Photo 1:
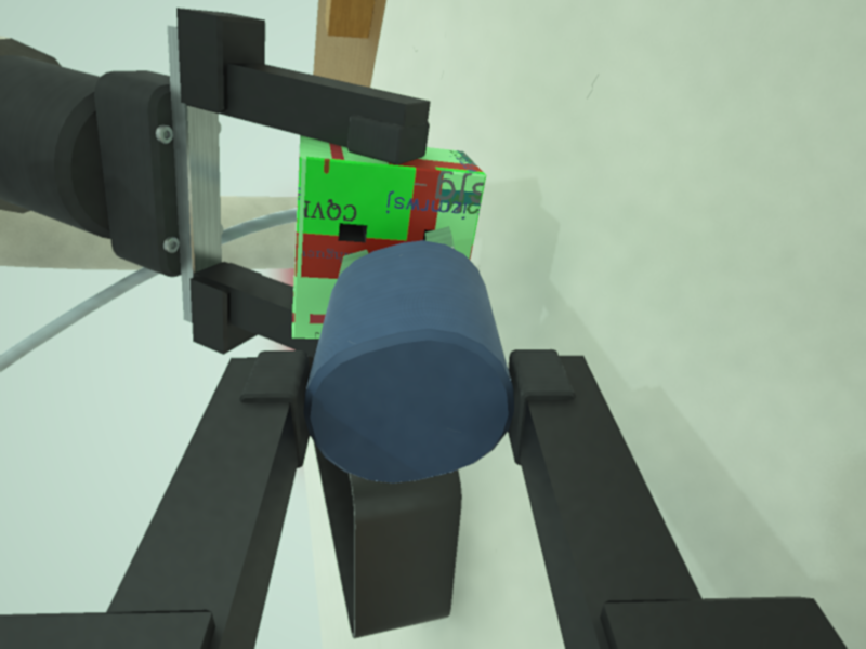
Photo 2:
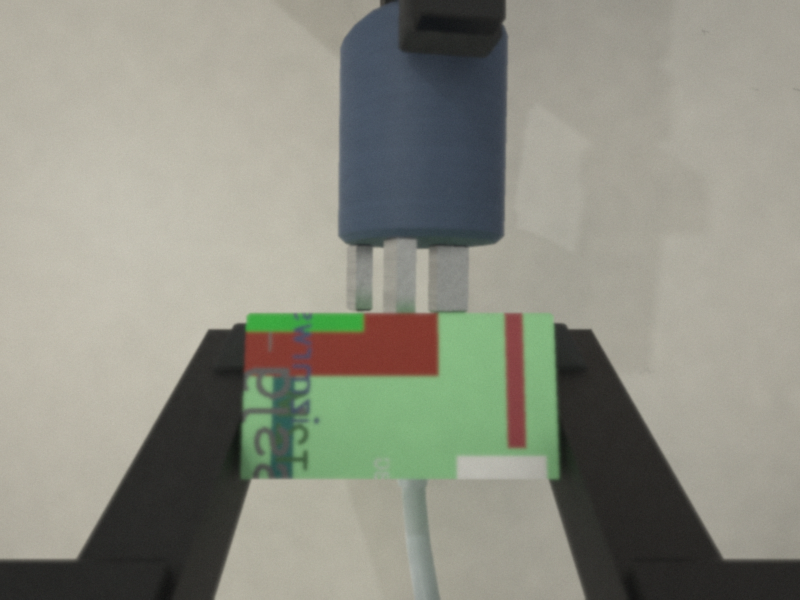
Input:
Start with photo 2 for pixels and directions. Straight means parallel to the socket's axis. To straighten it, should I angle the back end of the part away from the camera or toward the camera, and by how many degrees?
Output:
Away from the camera, 9 degrees

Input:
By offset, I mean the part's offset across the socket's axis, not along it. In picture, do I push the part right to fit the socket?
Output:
No

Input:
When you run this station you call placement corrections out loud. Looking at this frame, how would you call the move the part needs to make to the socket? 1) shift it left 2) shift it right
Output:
1

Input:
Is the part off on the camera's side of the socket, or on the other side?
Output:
the other side
